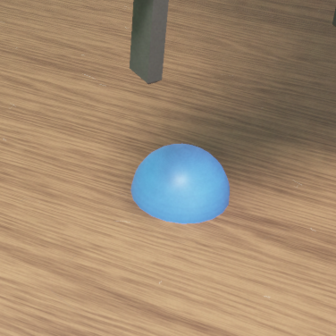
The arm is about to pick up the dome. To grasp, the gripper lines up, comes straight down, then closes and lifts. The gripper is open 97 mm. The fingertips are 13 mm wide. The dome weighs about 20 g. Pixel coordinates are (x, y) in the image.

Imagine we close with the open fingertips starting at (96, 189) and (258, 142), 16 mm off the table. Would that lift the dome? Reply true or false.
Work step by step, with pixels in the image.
Way in: clear.
The fingers overlap it by 9 mm from their tips.
They meet a corner or a slope.
That's too steep for friction to hold.
Answer: false
